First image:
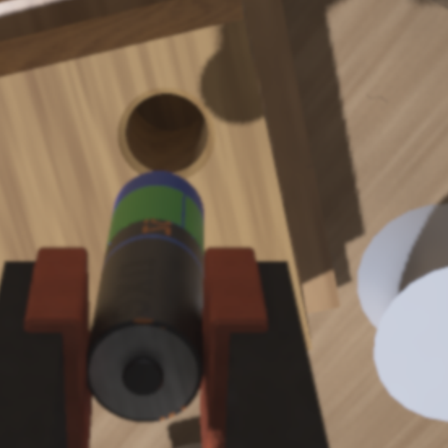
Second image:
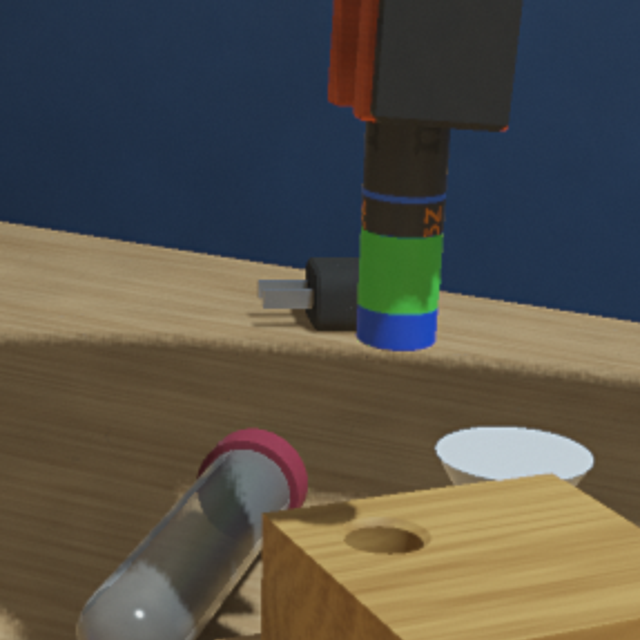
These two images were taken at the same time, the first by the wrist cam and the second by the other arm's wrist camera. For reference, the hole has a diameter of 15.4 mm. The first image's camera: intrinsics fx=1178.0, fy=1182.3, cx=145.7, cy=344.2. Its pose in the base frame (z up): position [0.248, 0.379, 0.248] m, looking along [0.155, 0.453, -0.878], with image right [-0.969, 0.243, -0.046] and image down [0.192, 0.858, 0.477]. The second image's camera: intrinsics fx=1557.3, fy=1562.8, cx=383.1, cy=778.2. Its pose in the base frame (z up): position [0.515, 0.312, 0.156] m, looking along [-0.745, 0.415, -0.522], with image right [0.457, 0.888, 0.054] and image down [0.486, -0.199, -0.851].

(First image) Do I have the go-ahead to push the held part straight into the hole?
Yes. It's lined up and straight, so push it straight in.
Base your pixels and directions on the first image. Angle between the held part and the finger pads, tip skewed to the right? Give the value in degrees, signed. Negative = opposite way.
3
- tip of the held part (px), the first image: (158,213)
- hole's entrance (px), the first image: (166,136)
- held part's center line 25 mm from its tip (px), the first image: (152,282)
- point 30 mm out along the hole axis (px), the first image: (160,196)
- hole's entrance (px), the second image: (384,535)
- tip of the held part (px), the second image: (395,340)
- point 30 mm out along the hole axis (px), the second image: (393,380)
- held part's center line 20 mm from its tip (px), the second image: (402,224)
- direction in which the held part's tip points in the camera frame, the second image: [-0.05, 0.85, 0.52]
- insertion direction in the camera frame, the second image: [-0.05, 0.85, 0.52]
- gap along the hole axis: 37 mm
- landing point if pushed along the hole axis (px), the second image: (384,535)
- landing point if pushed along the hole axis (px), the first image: (166,136)
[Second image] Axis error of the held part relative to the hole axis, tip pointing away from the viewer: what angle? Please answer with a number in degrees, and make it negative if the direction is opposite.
0
